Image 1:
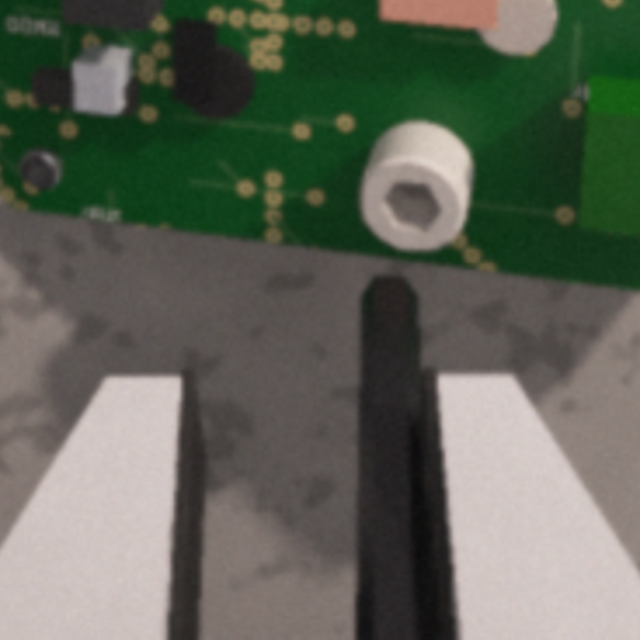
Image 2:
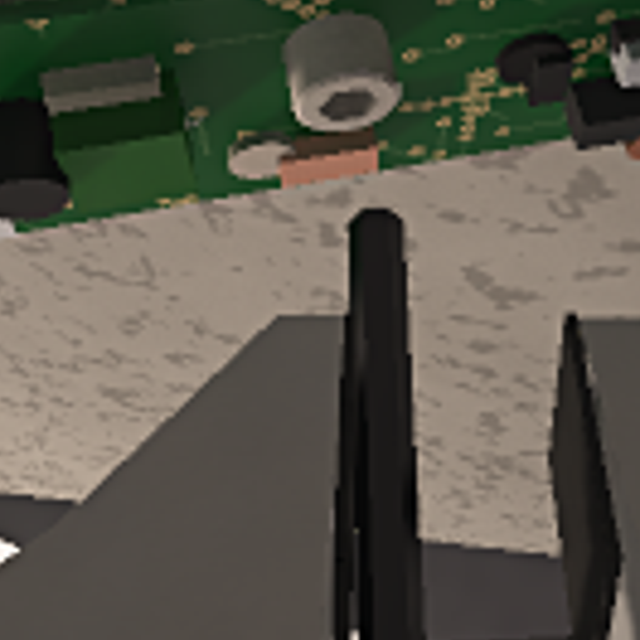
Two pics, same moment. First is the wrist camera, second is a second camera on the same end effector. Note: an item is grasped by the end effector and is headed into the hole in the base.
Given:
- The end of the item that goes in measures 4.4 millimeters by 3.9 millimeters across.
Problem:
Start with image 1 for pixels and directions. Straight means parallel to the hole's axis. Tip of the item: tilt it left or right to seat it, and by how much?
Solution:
Right by 10°
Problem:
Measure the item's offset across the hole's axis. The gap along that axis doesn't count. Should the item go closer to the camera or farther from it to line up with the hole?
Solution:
Closer
